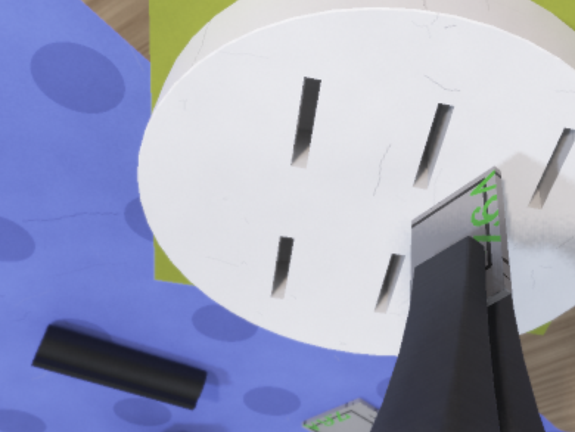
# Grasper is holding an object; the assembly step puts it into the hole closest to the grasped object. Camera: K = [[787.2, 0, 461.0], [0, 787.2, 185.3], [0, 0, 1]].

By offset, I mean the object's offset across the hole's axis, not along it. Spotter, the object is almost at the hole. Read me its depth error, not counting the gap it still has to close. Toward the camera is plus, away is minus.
-5.2 mm

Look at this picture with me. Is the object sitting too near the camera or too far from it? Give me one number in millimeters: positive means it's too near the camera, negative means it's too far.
-5.2 mm

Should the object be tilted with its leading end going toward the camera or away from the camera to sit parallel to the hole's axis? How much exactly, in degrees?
0 degrees

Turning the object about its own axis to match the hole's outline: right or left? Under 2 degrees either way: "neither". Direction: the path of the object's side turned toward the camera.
left

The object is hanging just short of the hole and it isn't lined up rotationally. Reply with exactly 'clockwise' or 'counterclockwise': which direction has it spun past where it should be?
clockwise

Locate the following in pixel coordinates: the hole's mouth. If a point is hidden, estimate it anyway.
[432, 148]

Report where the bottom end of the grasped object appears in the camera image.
[454, 195]

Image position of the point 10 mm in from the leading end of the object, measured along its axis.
[456, 230]

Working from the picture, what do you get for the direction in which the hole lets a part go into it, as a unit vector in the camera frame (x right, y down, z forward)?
[-0.01, -0.71, 0.71]

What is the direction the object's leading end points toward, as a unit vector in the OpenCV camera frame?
[-0.03, -0.71, 0.71]

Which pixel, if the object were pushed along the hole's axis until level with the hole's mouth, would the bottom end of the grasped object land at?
[454, 165]
